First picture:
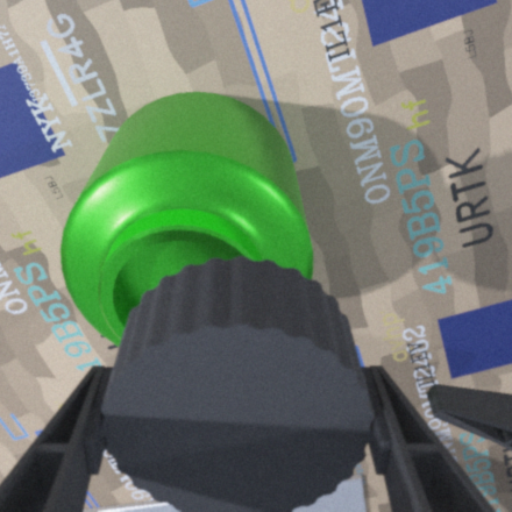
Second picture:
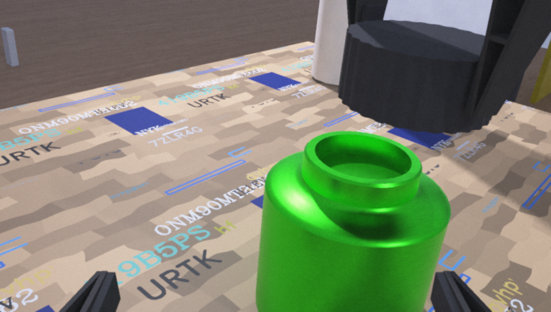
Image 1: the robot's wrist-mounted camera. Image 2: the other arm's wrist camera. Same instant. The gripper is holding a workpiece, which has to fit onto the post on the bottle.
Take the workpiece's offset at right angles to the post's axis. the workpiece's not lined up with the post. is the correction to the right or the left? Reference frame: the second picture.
to the left
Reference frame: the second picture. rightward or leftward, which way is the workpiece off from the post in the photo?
rightward
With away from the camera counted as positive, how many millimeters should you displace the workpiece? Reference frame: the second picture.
8.2 mm
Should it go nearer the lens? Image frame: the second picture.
No
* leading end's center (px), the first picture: (237, 355)
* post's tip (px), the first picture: (182, 301)
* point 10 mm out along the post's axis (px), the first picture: (179, 322)
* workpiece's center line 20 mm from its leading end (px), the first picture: (237, 417)
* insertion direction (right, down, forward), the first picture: [0.00, -0.48, 0.88]
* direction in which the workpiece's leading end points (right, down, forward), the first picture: [0.01, -0.48, 0.88]
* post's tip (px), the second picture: (362, 154)
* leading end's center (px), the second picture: (412, 102)
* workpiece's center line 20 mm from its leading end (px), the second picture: (423, 50)
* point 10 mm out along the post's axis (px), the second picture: (366, 133)
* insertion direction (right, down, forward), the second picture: [-0.08, 0.88, 0.46]
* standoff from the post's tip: 29.6 mm
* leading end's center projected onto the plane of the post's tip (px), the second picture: (397, 170)
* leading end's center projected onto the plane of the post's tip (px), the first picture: (238, 287)
